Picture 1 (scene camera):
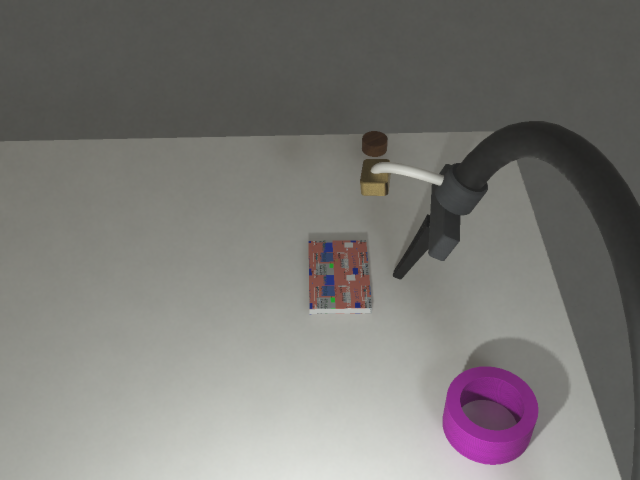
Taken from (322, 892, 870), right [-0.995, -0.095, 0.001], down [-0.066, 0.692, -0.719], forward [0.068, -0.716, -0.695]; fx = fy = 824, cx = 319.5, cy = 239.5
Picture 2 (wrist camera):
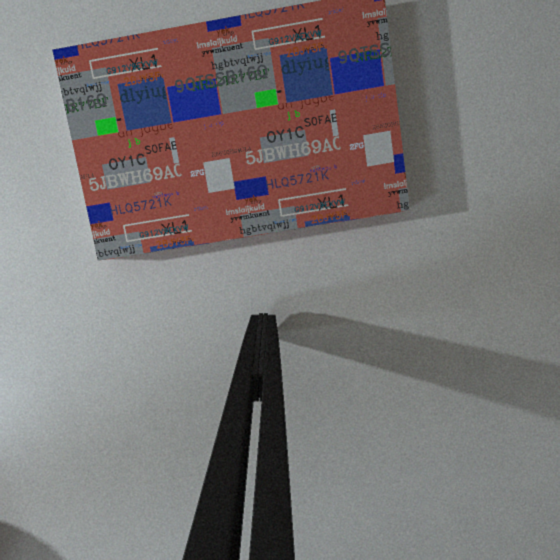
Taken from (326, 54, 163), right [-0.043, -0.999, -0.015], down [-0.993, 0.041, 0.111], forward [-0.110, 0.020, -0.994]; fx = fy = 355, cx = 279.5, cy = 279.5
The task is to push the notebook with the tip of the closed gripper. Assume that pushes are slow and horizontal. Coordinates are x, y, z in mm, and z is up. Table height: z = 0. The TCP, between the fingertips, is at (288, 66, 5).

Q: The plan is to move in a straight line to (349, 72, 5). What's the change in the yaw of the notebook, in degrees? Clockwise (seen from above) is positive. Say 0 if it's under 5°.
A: 0

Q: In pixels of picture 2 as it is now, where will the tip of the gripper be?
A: (241, 188)

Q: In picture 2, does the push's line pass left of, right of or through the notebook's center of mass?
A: Through it
